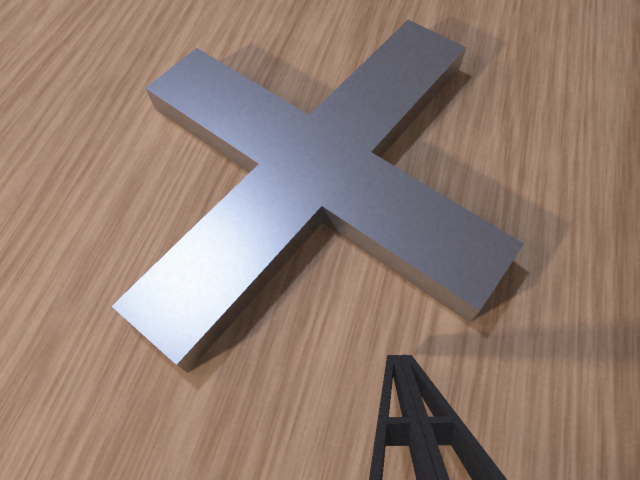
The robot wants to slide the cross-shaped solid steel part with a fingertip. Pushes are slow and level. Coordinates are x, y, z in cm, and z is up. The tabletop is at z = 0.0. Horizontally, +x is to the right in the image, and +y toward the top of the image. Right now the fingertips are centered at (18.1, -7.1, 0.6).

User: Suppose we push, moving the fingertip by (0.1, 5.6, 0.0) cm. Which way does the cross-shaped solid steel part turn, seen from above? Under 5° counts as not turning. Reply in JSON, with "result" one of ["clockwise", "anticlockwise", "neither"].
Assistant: {"result": "anticlockwise"}
